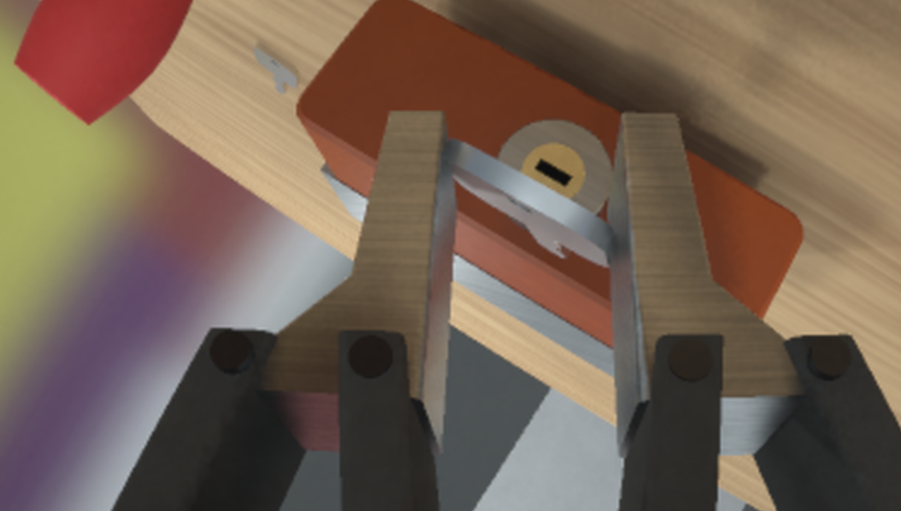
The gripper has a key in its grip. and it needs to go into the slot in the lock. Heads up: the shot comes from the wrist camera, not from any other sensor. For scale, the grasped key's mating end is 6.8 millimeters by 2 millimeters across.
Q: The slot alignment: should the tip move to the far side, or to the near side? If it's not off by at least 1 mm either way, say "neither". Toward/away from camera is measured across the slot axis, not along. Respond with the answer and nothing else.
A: Far side

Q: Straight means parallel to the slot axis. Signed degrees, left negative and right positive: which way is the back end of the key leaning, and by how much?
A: -6.0°

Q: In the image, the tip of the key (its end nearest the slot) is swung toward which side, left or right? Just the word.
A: right

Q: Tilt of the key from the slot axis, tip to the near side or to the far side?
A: Far side

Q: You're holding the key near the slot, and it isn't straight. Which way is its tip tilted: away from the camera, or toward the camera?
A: away

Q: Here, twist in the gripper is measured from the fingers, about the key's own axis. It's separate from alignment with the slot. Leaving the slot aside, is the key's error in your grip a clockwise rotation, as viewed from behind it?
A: Yes

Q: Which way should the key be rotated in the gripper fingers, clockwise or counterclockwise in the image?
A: Counterclockwise
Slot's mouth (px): (553, 172)
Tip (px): (558, 249)
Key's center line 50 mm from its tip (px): (523, 192)
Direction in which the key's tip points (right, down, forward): [0.12, 0.20, 0.97]
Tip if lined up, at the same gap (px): (554, 155)
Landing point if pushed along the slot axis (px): (557, 262)
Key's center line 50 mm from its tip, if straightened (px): (569, 145)
